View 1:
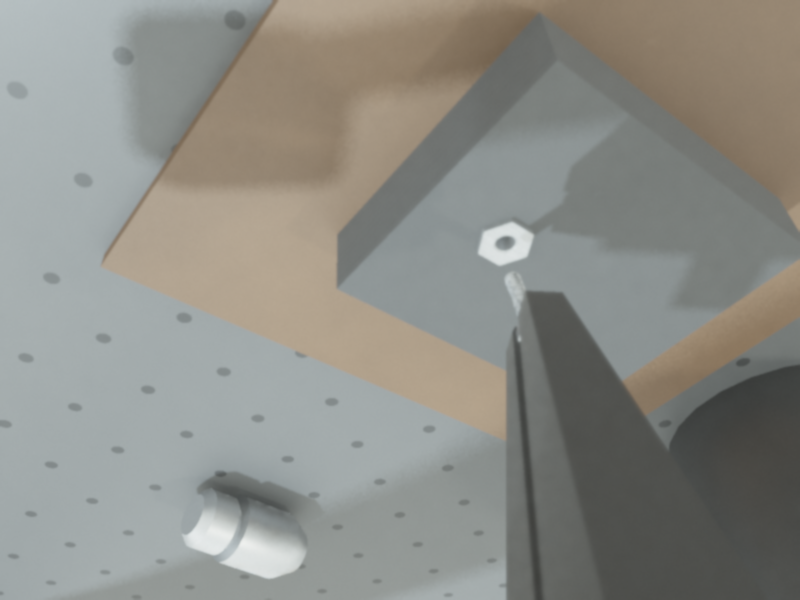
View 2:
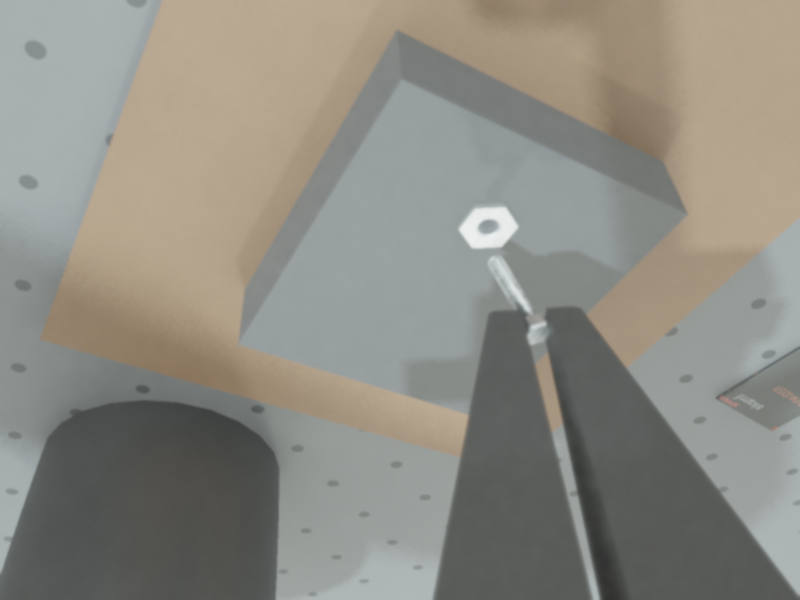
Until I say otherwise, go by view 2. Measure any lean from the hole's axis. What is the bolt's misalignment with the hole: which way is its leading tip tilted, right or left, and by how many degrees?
Left, 14 degrees
